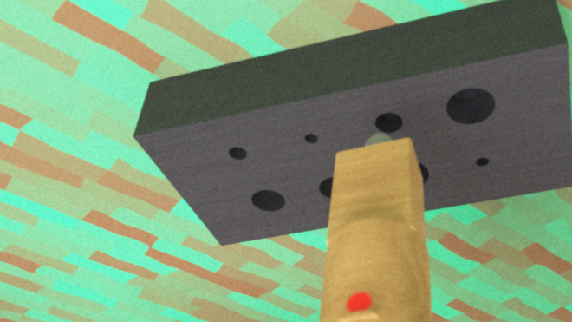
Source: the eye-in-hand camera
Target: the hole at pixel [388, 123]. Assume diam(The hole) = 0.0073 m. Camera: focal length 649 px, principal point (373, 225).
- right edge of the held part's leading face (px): (390, 141)

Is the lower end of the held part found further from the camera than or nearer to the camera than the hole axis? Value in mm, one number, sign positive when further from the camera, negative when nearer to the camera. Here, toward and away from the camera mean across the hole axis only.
-14.1
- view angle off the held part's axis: 35°
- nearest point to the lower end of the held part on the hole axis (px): (390, 182)
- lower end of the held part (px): (380, 141)
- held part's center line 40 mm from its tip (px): (377, 272)

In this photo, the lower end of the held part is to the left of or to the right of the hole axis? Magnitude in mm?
left, 2.0 mm

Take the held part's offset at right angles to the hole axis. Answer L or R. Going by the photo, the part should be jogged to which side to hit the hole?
R
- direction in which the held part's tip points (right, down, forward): [0.02, -0.68, 0.73]
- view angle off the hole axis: 44°
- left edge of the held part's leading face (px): (370, 141)

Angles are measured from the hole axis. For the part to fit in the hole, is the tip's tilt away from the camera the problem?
Yes

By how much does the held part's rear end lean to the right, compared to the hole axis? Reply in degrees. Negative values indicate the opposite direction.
-1

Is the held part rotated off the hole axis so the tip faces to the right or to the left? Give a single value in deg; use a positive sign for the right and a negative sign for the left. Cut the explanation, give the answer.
1
